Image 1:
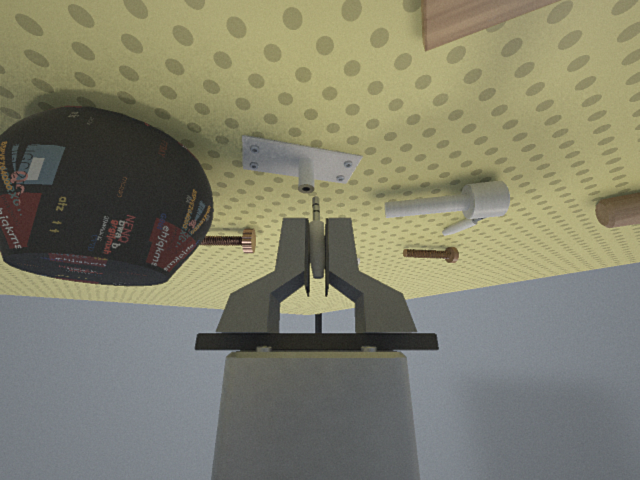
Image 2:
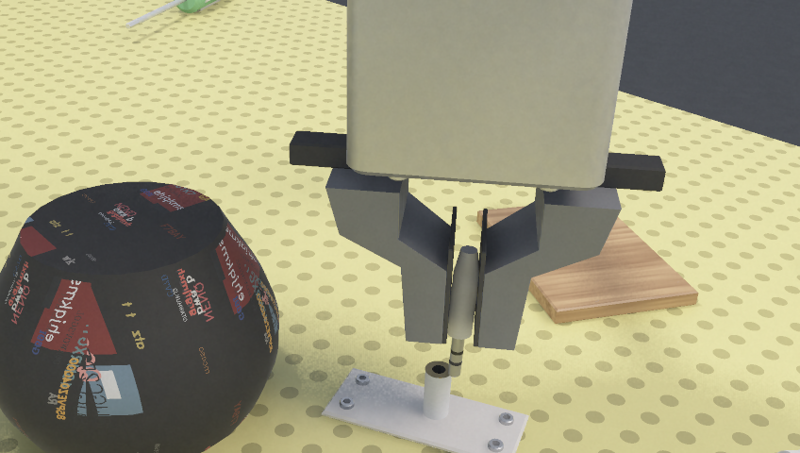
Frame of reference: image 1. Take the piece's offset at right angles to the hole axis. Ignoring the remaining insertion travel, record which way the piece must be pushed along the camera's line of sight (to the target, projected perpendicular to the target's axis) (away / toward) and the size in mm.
Toward, 4 mm

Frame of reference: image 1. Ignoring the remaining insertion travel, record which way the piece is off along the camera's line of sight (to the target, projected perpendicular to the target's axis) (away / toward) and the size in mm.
Away, 4 mm

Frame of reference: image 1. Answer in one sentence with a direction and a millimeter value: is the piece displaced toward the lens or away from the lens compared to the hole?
It is displaced 4 mm away from the lens.

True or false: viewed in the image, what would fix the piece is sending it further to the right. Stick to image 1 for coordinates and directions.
False

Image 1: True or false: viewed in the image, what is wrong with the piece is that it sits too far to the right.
True

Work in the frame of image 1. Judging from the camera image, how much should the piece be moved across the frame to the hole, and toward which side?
4 mm toward the left
